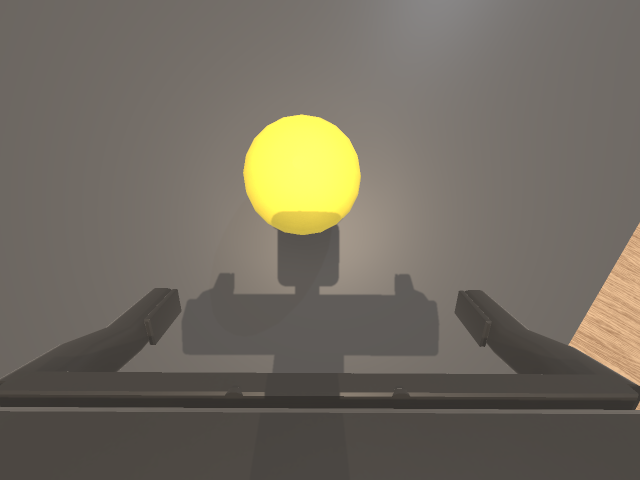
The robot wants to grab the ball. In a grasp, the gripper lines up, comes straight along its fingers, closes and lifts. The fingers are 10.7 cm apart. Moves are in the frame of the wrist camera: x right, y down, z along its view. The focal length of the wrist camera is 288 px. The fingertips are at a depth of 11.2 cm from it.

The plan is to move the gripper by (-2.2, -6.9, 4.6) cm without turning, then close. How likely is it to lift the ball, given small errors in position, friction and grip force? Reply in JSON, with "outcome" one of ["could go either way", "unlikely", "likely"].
{"outcome": "could go either way"}

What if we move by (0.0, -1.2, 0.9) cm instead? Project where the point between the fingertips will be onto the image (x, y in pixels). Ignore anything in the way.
(318, 266)

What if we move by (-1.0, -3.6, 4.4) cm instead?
(299, 217)

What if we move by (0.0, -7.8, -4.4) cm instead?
(317, 9)

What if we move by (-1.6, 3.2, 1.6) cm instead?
(282, 364)

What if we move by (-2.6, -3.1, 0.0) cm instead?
(250, 219)

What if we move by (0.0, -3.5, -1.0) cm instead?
(318, 207)

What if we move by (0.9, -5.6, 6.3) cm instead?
(333, 186)

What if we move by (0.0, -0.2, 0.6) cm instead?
(317, 293)
